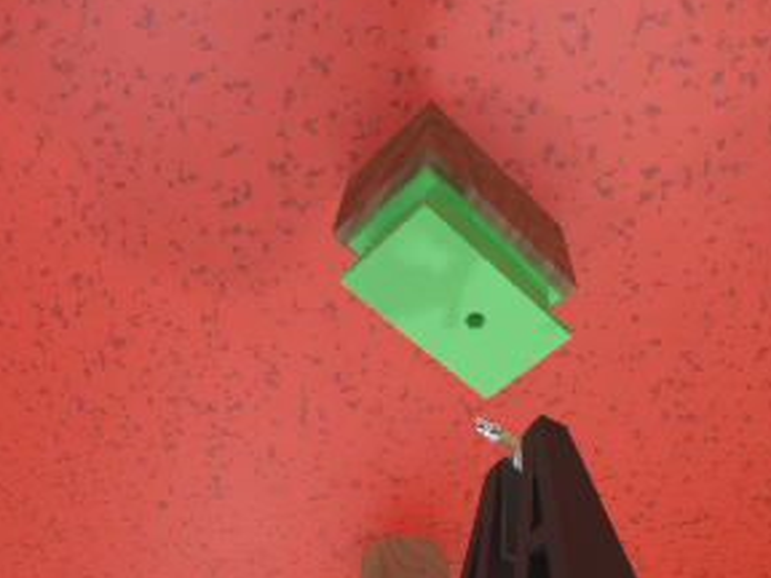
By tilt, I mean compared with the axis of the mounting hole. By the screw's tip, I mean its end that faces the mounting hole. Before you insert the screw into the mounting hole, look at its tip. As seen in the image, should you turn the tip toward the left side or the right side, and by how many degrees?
The right side, 17.1 degrees

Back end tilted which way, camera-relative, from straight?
Toward the camera.

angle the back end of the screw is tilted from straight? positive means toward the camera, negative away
+27.9°

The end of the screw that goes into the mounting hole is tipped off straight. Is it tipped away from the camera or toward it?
away

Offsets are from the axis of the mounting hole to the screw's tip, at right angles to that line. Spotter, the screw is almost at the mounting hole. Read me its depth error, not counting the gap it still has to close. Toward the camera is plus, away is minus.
-5.0 mm

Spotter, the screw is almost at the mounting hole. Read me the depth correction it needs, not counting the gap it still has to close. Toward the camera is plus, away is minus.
+5.0 mm
